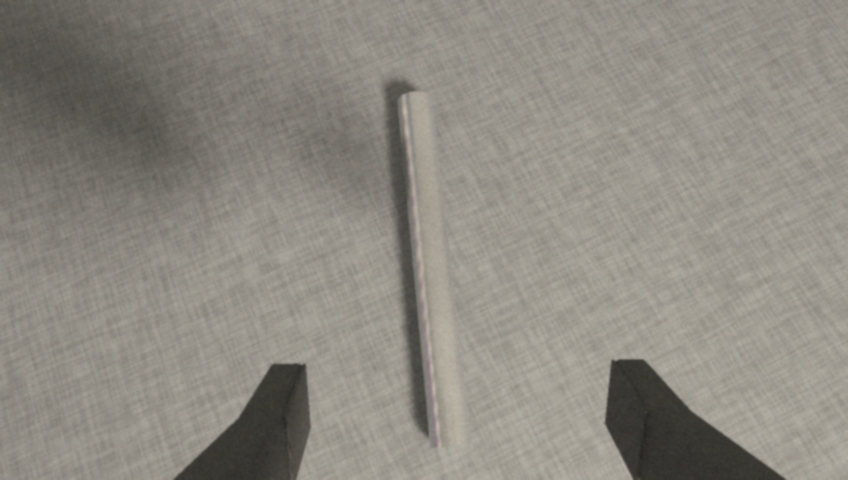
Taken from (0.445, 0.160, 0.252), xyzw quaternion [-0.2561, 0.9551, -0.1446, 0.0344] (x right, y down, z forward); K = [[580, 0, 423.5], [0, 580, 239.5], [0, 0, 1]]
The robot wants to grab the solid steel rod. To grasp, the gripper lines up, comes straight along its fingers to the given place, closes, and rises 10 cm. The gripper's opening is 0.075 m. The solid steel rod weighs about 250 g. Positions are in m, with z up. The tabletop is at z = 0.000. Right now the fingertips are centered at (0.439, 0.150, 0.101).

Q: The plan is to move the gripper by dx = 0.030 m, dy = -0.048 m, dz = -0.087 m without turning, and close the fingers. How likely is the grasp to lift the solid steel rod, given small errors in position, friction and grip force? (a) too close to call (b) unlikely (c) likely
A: c

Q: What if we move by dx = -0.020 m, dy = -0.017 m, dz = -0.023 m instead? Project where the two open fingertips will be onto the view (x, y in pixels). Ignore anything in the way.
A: (413, 382) and (670, 379)

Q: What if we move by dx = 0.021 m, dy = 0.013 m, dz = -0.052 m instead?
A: (262, 404) and (486, 401)

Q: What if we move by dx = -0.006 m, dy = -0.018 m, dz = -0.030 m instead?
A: (375, 358) and (619, 355)

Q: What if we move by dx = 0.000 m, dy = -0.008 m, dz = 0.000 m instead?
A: (325, 368) and (620, 364)

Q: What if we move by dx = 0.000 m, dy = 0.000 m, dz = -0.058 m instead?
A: (339, 402) and (555, 399)

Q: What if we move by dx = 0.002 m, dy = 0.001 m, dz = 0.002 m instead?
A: (297, 394) and (601, 390)

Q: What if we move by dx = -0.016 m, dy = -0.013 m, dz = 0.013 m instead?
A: (385, 380) and (709, 376)
